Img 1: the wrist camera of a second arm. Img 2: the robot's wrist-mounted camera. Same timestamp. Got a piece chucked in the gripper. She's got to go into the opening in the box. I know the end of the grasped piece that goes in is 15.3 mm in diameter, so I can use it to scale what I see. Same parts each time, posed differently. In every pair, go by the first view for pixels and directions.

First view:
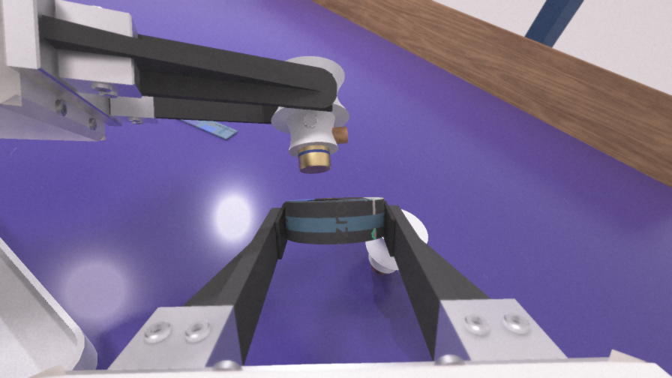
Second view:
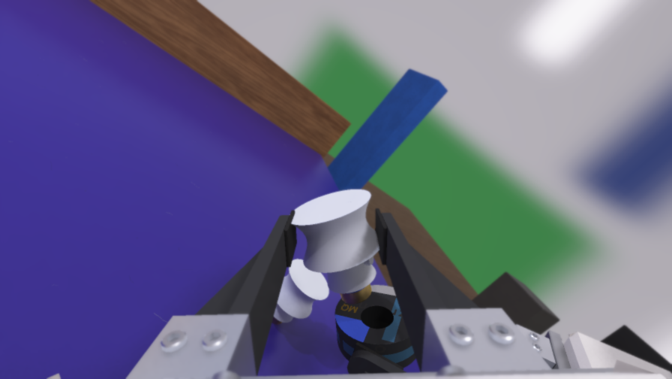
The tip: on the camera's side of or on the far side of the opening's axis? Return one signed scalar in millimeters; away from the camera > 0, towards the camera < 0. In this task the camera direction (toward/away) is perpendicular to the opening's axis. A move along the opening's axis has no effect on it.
+8.6
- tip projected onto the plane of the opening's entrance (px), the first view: (316, 199)

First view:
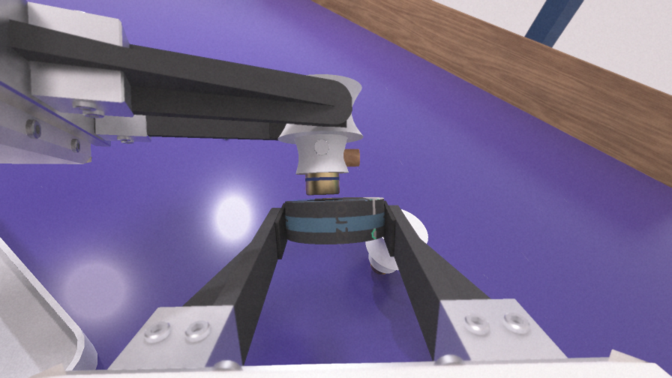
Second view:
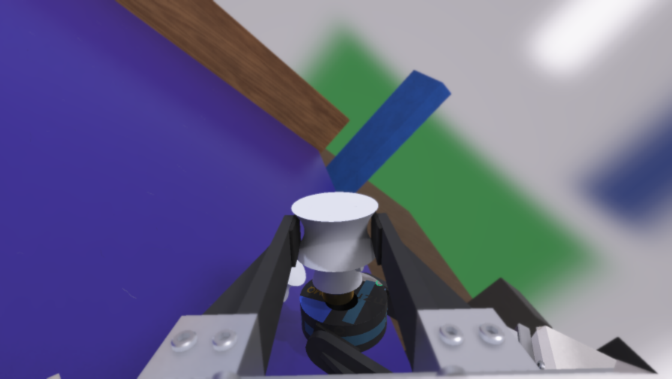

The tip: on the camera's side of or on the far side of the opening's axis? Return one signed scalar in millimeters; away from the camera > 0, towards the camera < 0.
+1.5
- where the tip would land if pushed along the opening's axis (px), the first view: (323, 199)

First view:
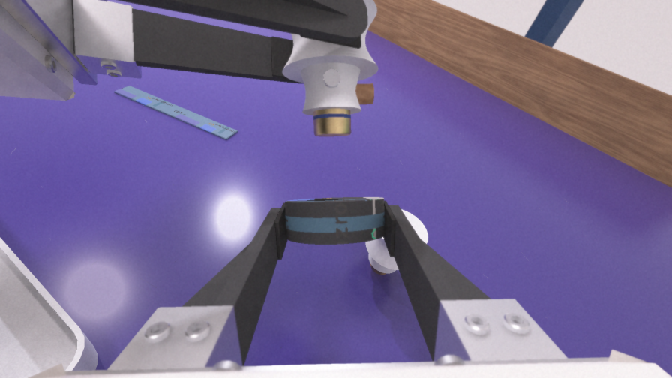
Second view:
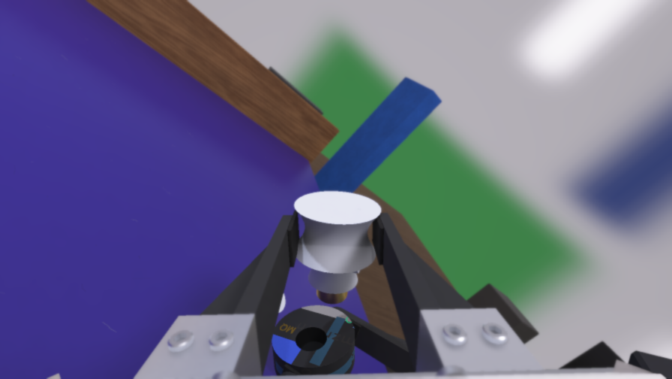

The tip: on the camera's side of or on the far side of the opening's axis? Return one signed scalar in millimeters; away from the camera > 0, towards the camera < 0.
-10.6
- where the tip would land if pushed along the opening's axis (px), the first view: (335, 200)

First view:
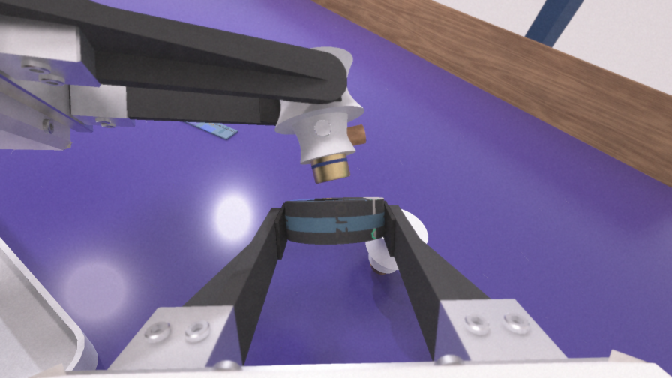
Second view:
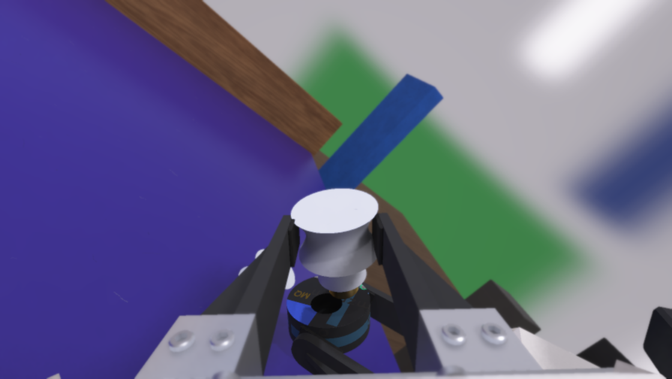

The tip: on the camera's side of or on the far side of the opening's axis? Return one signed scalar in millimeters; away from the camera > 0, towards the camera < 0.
-8.1
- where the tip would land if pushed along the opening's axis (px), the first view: (333, 200)

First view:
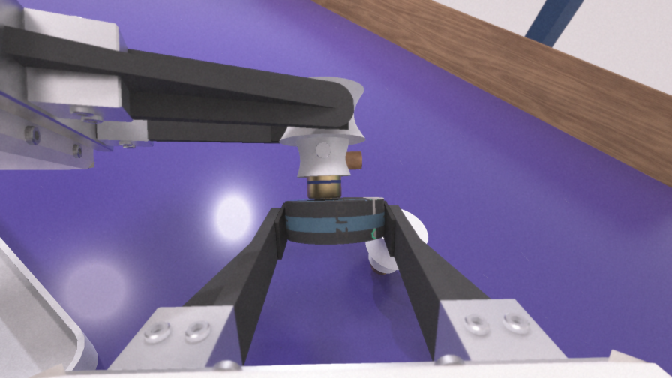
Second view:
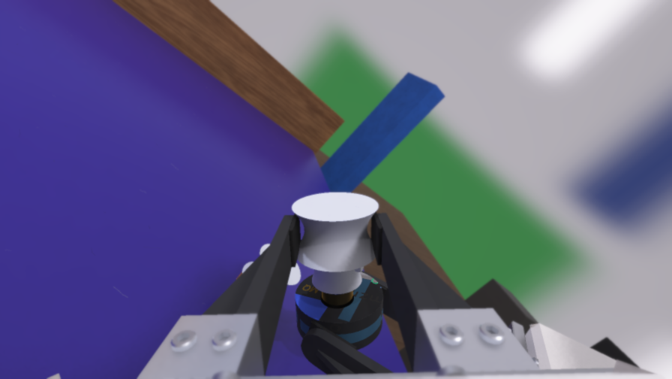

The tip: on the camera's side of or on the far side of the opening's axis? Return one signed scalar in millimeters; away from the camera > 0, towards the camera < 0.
0.0
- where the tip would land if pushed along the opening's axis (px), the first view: (324, 199)
